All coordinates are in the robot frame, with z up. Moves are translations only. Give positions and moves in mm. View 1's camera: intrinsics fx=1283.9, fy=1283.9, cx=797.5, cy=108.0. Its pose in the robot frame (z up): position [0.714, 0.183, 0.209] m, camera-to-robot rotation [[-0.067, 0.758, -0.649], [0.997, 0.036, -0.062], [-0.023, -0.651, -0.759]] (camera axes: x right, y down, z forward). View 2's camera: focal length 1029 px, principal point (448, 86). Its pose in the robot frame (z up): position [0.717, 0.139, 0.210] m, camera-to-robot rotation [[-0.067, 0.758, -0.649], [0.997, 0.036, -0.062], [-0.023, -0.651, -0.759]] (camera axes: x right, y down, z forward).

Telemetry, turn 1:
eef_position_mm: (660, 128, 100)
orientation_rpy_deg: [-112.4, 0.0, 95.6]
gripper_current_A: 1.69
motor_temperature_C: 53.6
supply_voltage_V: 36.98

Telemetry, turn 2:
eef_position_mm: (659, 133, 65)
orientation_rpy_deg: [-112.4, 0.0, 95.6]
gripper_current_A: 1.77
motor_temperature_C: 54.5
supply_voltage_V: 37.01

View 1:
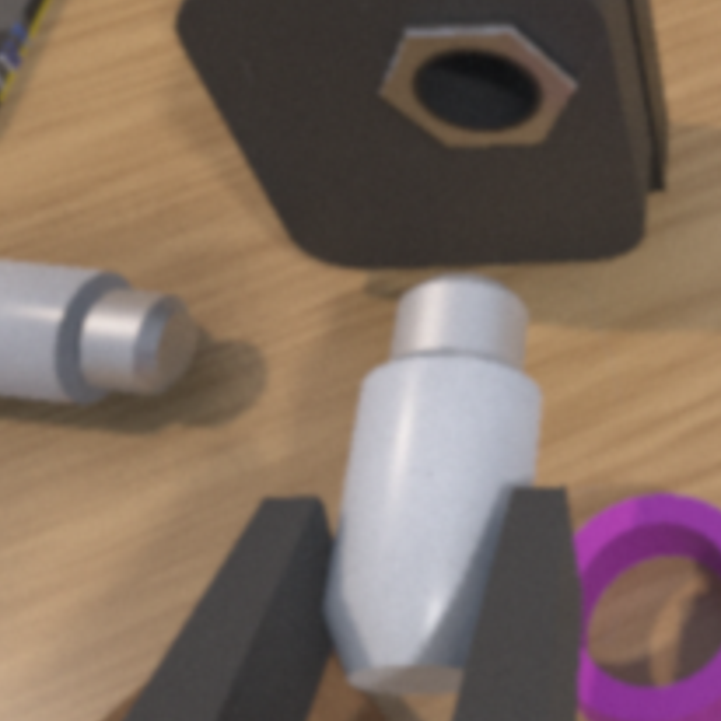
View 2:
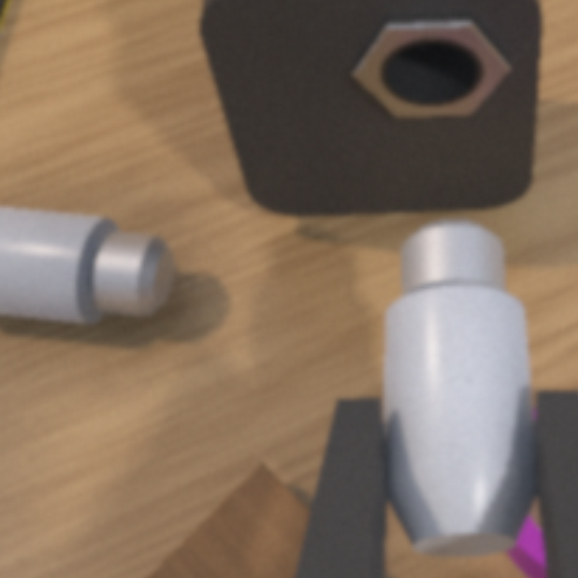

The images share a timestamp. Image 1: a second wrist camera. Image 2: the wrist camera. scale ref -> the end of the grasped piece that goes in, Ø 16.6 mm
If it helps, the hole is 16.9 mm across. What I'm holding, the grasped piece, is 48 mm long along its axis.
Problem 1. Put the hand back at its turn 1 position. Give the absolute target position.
(660, 128, 100)
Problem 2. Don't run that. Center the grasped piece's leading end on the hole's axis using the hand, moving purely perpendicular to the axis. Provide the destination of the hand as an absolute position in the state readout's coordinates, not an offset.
(659, 131, 67)
